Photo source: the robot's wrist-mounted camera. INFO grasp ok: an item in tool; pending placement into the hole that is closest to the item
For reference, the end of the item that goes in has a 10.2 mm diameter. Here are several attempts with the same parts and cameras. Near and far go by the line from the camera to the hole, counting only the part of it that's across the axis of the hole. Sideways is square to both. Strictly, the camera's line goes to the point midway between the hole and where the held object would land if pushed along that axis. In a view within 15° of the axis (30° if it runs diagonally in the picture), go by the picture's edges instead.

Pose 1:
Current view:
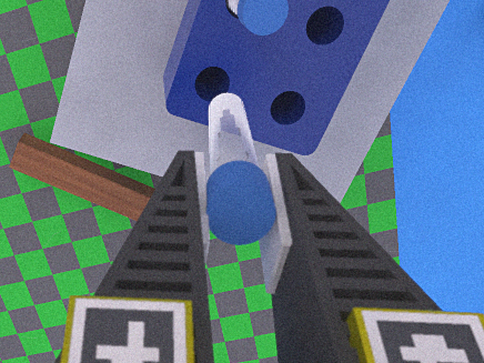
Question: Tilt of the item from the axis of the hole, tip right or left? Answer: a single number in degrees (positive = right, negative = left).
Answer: +4.4
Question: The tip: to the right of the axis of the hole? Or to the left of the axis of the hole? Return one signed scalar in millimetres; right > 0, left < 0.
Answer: -1
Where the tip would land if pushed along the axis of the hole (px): [211, 77]

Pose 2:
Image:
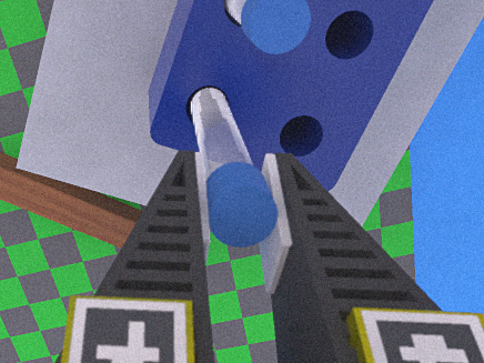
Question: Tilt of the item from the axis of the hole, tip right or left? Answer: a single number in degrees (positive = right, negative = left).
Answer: +1.1
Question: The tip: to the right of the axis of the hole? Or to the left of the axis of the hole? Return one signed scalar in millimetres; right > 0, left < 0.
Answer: 0
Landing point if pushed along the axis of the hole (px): [208, 104]
